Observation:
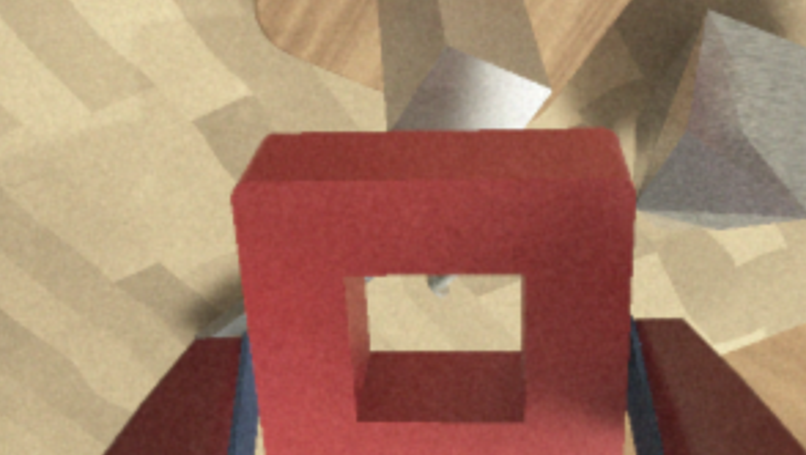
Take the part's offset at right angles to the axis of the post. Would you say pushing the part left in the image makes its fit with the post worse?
Yes
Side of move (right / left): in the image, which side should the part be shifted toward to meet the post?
Right
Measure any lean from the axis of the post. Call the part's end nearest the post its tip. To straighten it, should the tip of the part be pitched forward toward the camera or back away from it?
The tip should be pitched forward toward the camera.
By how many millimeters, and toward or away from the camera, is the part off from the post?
8.2 mm away from the camera.
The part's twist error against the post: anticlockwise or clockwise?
The twist error is anticlockwise.
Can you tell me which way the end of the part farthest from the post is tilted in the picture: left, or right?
Left
